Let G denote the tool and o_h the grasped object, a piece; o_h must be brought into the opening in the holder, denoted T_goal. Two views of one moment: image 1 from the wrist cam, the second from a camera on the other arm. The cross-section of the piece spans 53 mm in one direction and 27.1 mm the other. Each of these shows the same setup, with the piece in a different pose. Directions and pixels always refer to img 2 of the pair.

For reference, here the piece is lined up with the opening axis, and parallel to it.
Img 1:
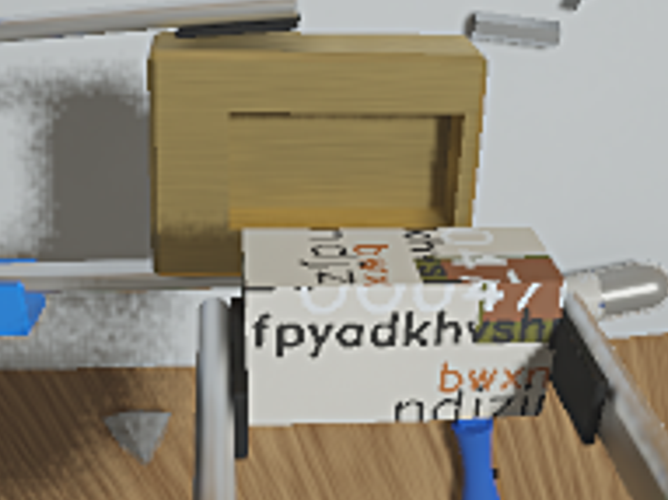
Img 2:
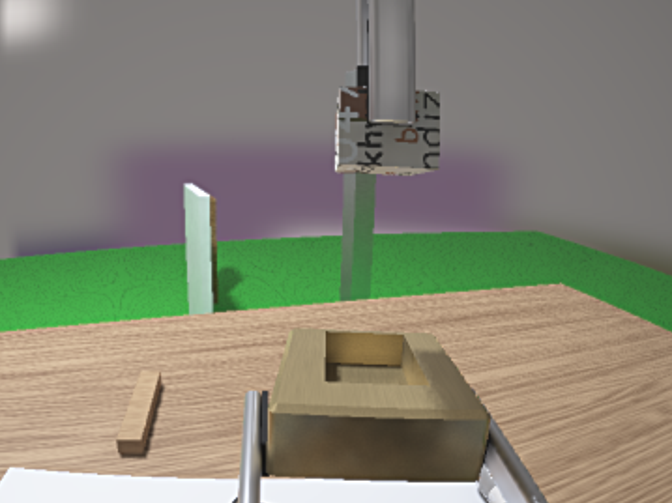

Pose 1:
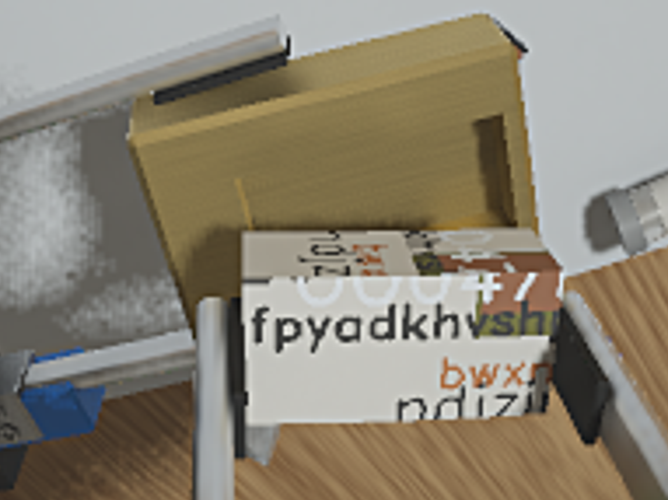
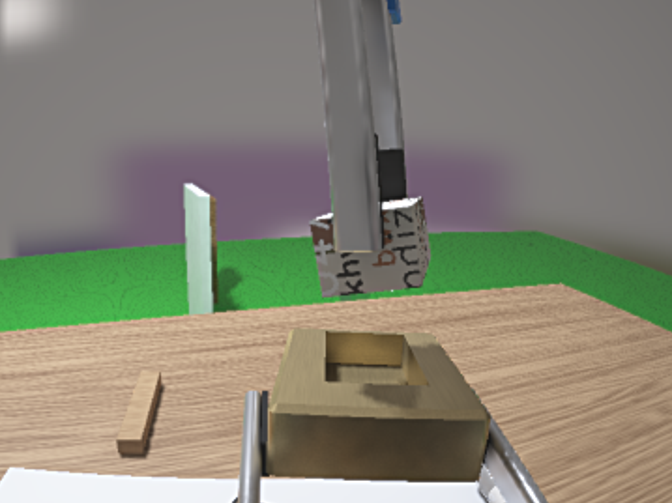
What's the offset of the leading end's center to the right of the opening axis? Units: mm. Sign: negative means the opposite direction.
2.9
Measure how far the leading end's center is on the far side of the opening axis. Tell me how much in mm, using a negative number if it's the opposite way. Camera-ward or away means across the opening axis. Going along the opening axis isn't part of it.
-4.3
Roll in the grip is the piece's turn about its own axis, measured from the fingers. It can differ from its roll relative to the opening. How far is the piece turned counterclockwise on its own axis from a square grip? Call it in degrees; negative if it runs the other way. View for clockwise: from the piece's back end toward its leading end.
1.2
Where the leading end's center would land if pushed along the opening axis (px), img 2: [378, 359]
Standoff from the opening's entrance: 27.8 mm

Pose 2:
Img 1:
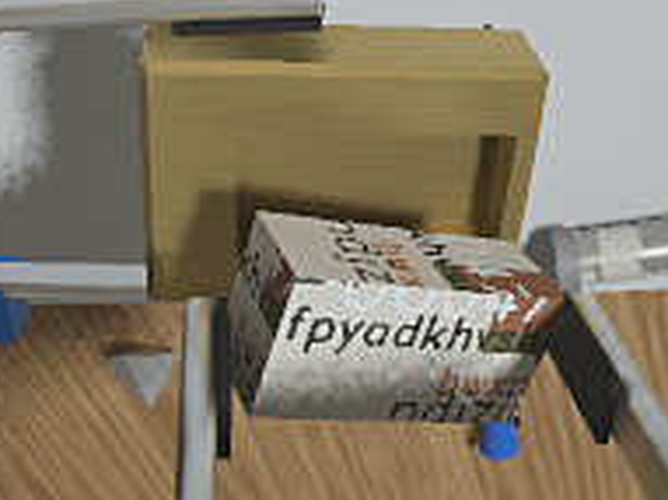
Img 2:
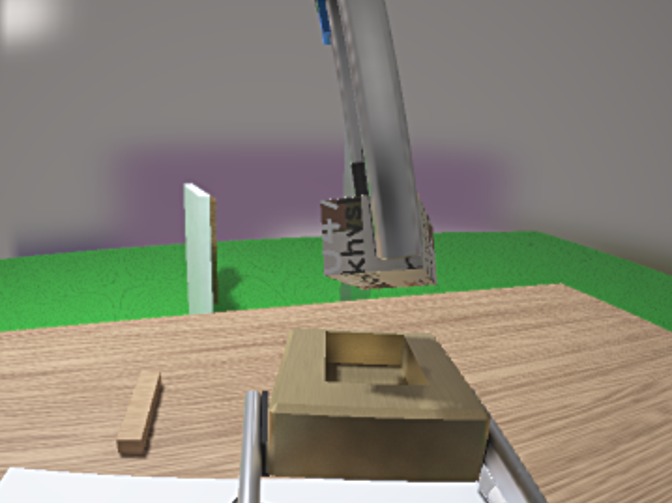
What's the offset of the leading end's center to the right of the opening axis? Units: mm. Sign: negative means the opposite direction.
4.3
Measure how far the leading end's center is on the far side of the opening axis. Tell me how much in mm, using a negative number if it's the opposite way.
-3.0
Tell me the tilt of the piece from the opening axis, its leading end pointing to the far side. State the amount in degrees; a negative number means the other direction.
-14.7
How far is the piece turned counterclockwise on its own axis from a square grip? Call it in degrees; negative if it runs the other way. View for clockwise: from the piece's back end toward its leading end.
-15.1
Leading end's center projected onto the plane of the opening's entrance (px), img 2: [383, 358]
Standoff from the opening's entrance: 25.5 mm
